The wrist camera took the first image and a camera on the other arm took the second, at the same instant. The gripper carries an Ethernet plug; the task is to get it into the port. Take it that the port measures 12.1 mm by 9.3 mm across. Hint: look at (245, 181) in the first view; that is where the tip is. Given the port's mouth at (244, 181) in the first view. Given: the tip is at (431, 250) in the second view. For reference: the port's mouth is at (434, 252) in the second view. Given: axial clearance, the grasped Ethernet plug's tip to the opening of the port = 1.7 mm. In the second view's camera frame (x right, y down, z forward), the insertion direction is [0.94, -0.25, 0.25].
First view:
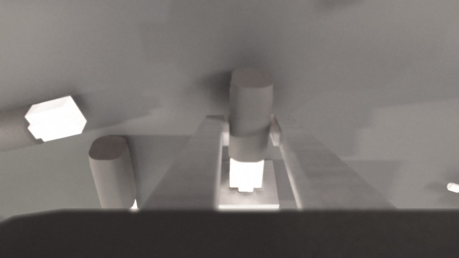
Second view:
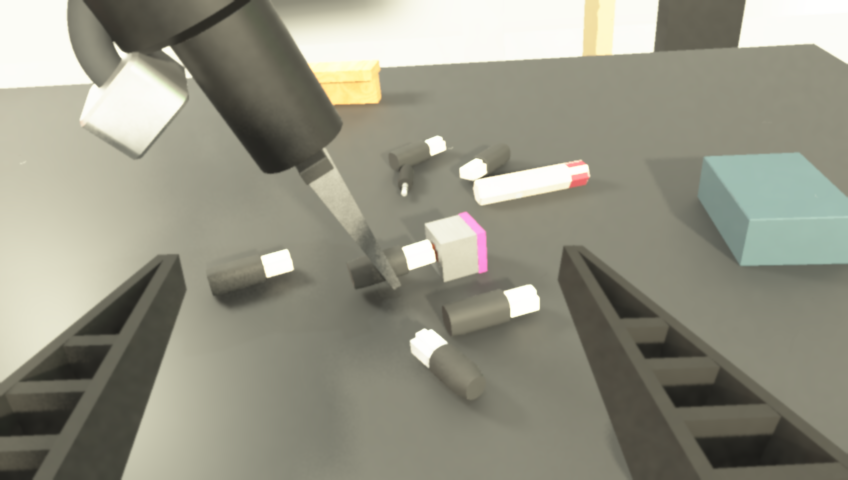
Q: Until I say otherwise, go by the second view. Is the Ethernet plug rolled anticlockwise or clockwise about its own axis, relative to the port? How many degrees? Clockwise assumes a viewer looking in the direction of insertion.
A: Clockwise, 1°
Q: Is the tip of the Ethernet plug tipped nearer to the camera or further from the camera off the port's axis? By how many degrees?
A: Nearer, 3°
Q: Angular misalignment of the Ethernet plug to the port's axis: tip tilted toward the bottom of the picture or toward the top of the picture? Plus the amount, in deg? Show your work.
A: Tip at (431, 250)
30 mm back along its center line: (377, 267)
If it were straight, that would be at (377, 265)
The difference has a component of 2.5 px toward the bottom of the picture
At about 1.91 px/mm, that's 2.5 / 1.91 = 1.3 mm
Its tail end leans asin(1.3 / 30) = 2° that way, so its tip points toward the top of the picture
So: Up, 2°
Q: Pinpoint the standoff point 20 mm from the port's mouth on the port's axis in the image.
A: (398, 262)
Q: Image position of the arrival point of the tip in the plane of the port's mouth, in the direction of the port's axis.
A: (433, 249)
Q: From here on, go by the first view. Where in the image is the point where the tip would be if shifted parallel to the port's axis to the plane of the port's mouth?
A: (245, 184)
